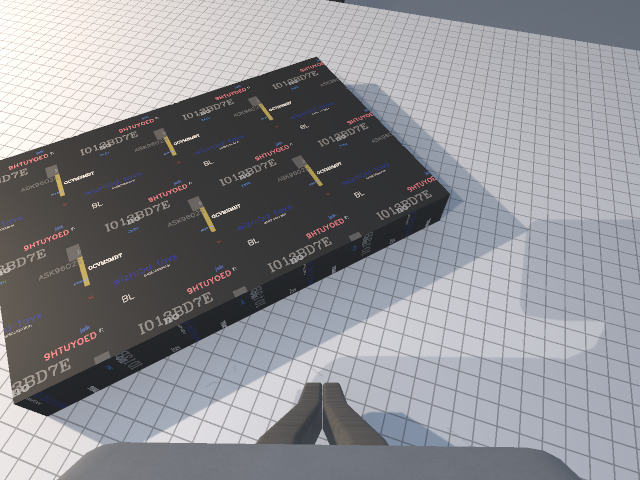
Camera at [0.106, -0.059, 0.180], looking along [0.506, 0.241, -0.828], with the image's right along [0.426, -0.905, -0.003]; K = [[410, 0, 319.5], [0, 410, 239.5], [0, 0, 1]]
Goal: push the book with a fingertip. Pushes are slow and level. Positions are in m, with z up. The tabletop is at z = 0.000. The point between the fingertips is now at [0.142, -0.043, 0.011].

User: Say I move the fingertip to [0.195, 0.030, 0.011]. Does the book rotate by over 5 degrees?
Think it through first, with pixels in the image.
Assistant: The push goes from [322, 396] to [235, 233].
In the image, it goes mostly up.
The center of mass is at [214, 193].
The push's line passes through the center of mass.
Pushing up, through the center of mass, slides it with almost no turn.
Answer: No
